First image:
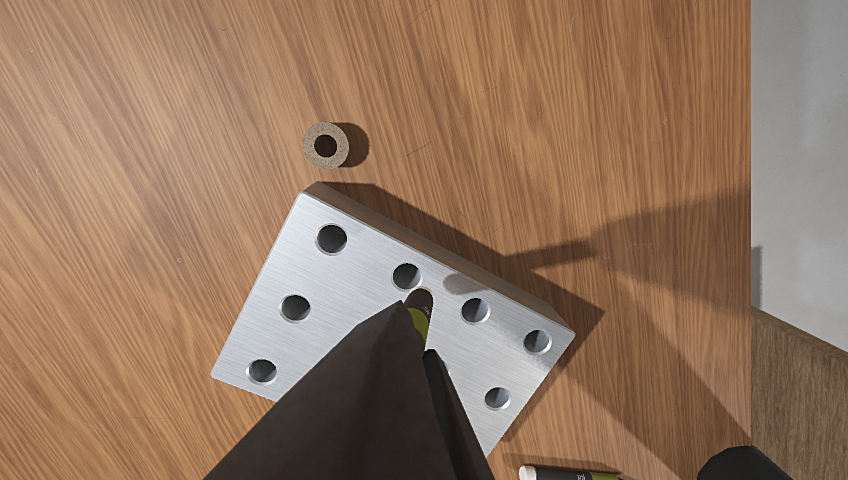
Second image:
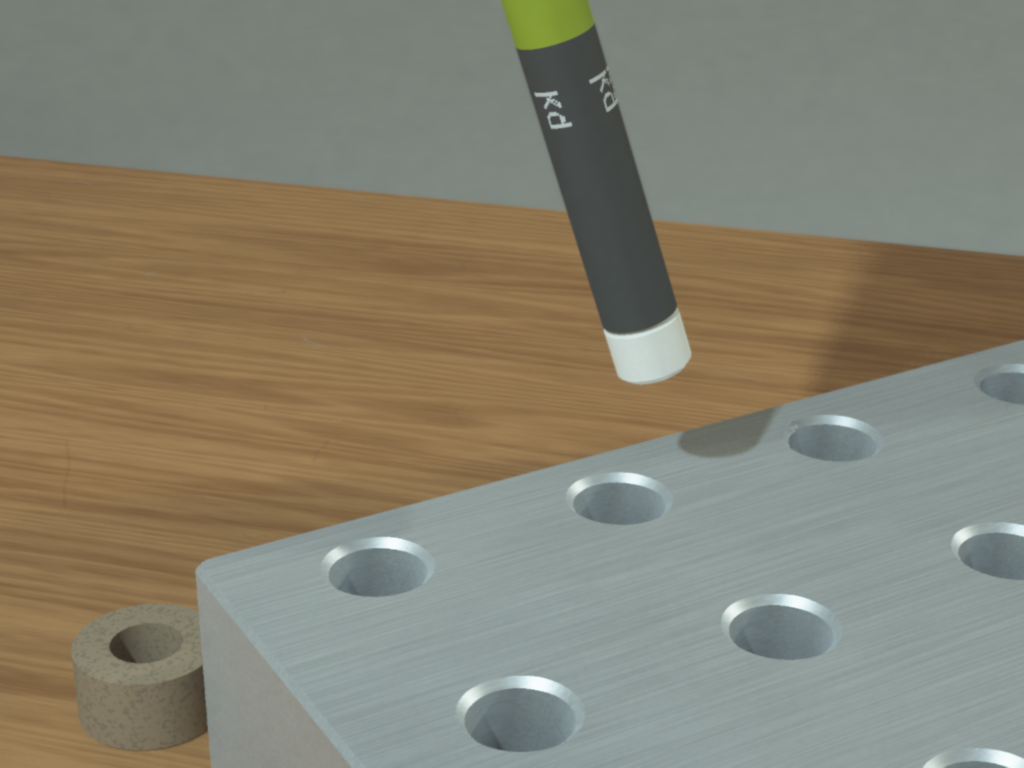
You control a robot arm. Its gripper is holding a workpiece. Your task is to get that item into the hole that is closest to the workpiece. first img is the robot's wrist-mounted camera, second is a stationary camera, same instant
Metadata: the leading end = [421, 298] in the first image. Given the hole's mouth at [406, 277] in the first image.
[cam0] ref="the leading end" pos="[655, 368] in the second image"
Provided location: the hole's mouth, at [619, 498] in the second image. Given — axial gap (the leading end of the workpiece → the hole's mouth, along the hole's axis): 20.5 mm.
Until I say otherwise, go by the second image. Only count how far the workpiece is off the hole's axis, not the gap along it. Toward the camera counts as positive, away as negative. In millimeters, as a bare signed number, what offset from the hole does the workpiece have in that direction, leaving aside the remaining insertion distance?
-4.2
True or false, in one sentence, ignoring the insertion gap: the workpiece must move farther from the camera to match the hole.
False, it must not move farther from the camera.
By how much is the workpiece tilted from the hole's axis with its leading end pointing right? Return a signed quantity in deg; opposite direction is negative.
17
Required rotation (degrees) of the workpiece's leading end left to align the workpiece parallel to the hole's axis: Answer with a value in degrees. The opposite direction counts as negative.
17
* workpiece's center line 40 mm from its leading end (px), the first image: [414, 316]
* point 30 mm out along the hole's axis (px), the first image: [409, 302]
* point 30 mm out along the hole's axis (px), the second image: [624, 321]
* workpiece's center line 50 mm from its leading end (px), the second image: [563, 62]
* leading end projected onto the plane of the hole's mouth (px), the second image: [651, 486]
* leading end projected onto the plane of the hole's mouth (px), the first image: [418, 281]
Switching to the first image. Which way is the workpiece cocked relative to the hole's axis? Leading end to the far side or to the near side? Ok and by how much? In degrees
far side, 16°
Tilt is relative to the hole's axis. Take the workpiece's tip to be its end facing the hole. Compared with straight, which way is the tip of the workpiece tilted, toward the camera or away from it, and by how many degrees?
Away from the camera, 16°
